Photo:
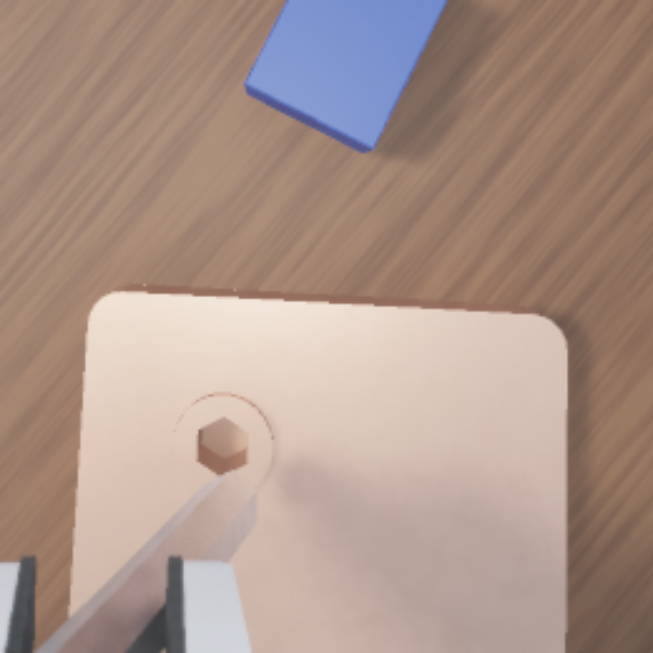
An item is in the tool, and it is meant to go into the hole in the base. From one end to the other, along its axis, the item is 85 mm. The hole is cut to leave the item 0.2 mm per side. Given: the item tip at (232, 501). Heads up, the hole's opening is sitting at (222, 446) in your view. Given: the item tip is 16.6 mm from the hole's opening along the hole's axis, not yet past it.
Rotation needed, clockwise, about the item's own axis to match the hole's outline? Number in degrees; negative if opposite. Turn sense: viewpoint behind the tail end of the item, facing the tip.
2
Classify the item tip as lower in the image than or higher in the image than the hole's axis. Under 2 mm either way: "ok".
Lower
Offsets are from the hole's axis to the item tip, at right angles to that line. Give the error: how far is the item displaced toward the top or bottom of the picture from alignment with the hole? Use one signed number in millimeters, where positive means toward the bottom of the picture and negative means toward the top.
+3.2 mm
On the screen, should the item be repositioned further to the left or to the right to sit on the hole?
It should be repositioned further to the left.
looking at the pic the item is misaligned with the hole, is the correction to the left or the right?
to the left
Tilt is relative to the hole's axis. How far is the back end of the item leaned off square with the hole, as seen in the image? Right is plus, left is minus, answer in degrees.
-12°
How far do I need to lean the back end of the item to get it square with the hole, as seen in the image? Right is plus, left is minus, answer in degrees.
12°
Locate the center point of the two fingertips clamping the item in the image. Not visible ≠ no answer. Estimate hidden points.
(101, 595)
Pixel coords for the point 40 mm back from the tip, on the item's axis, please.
(131, 618)
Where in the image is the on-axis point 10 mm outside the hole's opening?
(219, 464)
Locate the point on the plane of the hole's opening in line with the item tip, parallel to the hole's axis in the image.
(236, 468)
